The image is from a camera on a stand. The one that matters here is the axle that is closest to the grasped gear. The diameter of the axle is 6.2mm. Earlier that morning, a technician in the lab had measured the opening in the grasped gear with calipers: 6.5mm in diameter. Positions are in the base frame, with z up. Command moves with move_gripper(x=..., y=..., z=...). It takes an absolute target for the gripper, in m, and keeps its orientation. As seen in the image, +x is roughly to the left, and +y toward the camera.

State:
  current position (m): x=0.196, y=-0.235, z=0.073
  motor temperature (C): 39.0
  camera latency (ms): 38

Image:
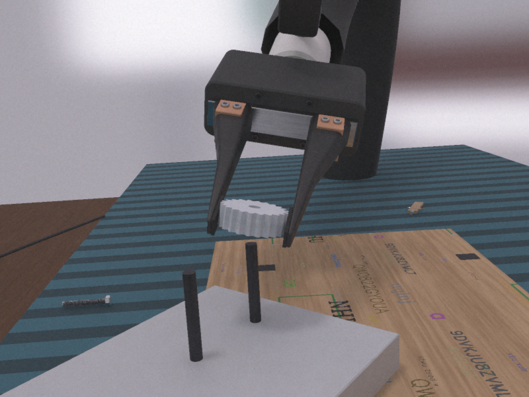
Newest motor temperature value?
39.0 C
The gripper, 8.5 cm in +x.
move_gripper(x=0.281, y=-0.235, z=0.073)
